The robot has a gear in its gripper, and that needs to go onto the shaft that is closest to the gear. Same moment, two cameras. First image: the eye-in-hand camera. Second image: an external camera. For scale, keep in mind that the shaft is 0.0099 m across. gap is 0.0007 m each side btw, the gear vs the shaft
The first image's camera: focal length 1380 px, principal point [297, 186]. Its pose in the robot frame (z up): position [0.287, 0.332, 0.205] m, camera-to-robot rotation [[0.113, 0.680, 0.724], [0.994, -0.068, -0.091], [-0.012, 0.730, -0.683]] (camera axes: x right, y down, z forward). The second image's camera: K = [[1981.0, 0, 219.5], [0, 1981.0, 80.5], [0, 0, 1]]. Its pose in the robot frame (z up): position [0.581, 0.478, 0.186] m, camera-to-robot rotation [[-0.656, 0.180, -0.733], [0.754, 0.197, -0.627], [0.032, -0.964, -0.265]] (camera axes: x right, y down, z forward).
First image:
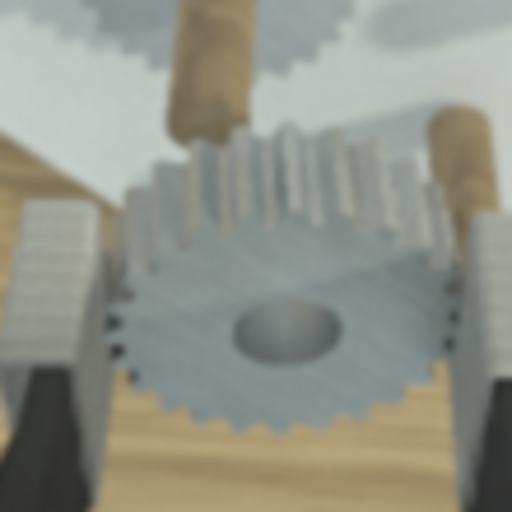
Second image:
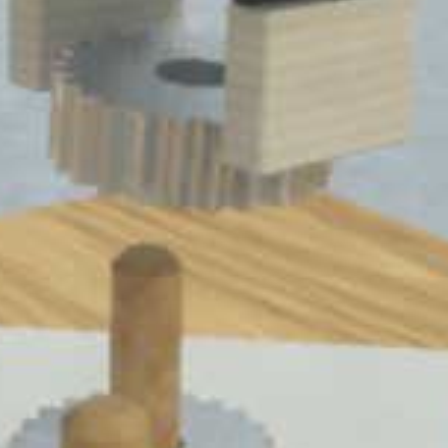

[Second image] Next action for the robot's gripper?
Tilt the gear's back end 2.9° left and 3.4° farther from the camera, pivoting on its leading end. Shift the gear 5 mm left and 7 mm farther from the camera. Then slide it straight on.
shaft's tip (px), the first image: [206, 137]
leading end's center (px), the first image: [280, 245]
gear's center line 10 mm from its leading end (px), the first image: [286, 319]
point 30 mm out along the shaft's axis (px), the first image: [189, 351]
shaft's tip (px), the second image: [147, 250]
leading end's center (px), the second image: [189, 158]
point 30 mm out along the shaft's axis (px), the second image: [153, 34]
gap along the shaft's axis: 15 mm
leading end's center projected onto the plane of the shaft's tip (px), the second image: [186, 270]
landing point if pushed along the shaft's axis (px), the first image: [283, 143]
